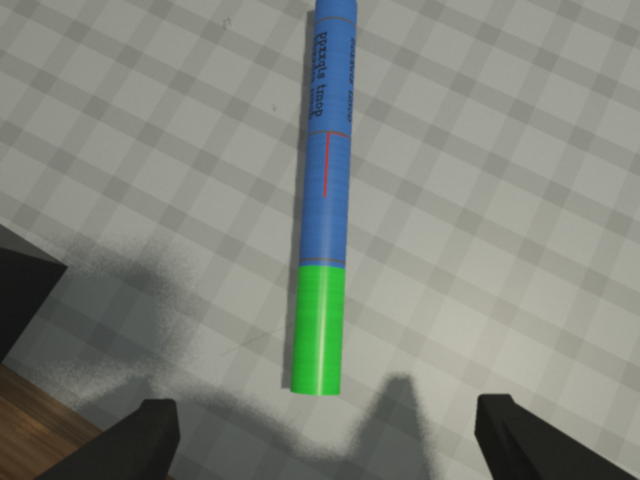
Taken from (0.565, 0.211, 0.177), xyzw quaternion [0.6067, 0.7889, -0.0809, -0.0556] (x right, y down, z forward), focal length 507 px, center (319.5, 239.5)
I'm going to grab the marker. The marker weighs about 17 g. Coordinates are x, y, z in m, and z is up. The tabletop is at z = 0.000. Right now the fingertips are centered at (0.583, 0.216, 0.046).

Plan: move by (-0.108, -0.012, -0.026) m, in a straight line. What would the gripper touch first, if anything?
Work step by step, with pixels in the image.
Path of the gripper's tip: (326, 417) to (375, 71)
Height above the table: 0.046 m to 0.020 m
Nothing is in the way.
Answer: Nothing

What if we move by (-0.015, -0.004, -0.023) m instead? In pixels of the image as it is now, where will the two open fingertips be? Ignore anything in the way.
(204, 354) and (450, 350)

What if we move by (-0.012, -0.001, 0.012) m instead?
(176, 374) and (496, 369)

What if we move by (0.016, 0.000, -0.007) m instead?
(168, 477) and (454, 473)

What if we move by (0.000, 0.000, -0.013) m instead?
(192, 411) and (460, 407)

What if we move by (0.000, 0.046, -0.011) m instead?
(358, 461) and (637, 456)

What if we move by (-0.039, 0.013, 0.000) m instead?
(273, 282) and (556, 277)
